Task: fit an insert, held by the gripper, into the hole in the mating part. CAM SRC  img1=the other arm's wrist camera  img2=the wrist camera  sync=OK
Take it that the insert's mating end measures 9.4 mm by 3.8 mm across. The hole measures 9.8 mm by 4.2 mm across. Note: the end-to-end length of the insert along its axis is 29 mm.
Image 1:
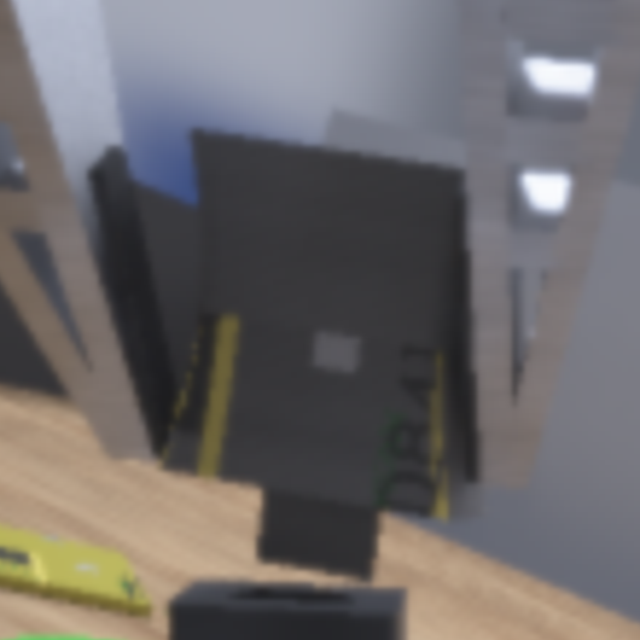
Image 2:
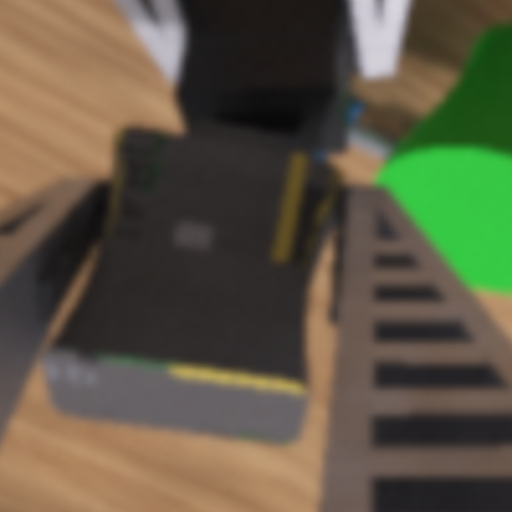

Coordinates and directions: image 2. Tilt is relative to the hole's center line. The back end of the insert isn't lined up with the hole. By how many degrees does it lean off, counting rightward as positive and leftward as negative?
-5°
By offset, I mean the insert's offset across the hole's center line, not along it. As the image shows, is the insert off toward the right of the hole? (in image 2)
No
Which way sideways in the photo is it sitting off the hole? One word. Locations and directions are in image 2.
left
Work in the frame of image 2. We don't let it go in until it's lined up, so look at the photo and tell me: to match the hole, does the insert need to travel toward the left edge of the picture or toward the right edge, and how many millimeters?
Toward the right edge, 2.1 mm
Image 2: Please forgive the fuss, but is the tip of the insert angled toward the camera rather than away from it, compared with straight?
Yes
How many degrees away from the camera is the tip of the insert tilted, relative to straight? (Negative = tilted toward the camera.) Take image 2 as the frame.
-5°
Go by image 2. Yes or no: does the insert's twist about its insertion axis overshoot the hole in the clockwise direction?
Yes
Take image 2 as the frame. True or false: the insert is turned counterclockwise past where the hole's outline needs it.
False
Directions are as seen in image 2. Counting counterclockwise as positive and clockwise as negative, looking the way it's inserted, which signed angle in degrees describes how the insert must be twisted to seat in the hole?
14°
